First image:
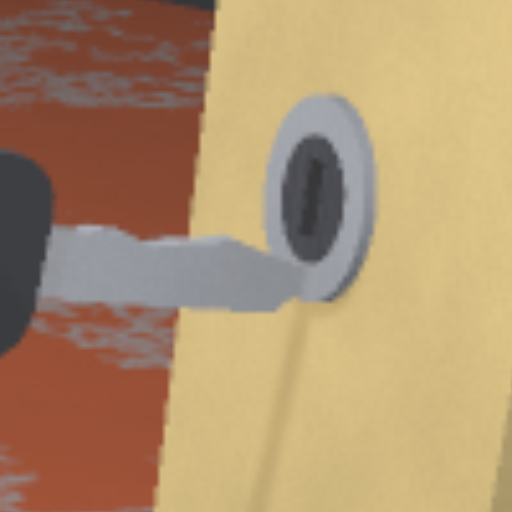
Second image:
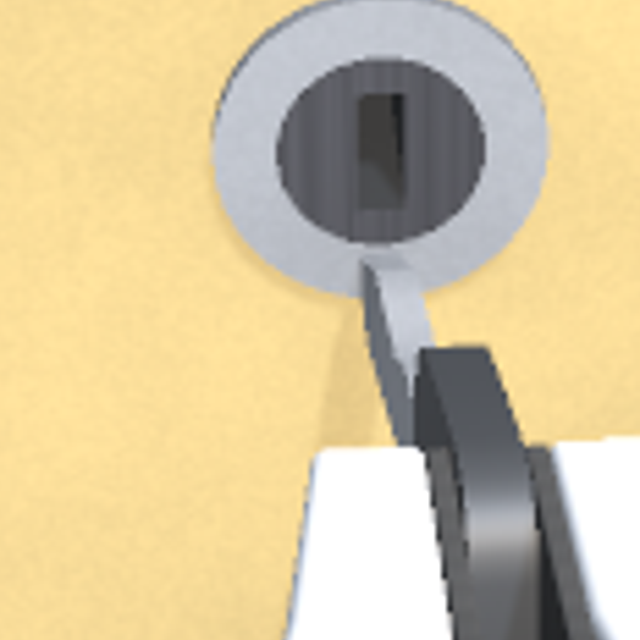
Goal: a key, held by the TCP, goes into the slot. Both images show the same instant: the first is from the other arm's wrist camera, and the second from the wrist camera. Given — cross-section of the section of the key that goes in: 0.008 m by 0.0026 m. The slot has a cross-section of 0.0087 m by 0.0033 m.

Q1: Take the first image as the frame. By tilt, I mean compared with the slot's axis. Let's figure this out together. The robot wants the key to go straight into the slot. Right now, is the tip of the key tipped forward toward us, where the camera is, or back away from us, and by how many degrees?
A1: Back away from us, 5 degrees.
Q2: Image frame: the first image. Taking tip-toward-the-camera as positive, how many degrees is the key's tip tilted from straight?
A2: -5 degrees
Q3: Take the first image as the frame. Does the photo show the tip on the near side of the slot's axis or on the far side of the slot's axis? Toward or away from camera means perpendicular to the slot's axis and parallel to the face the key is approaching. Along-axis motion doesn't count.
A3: far side
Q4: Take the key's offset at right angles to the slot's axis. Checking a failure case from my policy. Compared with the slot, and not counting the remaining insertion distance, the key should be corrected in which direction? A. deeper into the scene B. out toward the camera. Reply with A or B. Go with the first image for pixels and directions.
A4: B
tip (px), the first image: (297, 276)
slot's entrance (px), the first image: (312, 199)
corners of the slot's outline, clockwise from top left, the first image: (310, 156), (325, 163), (313, 241), (299, 234)
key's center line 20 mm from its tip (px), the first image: (142, 266)
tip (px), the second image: (379, 269)
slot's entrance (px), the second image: (381, 152)
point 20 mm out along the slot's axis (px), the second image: (399, 301)
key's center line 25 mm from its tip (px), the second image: (428, 427)
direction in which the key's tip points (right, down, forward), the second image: [-0.09, -0.41, 0.91]
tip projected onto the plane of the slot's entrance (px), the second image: (379, 266)
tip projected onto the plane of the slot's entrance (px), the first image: (300, 276)
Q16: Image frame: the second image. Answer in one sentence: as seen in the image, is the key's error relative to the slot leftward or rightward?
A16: Its error is leftward.
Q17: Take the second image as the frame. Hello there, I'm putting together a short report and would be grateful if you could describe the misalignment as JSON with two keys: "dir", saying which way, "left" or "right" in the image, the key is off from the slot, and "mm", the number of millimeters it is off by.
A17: {"dir": "left", "mm": 1.0}
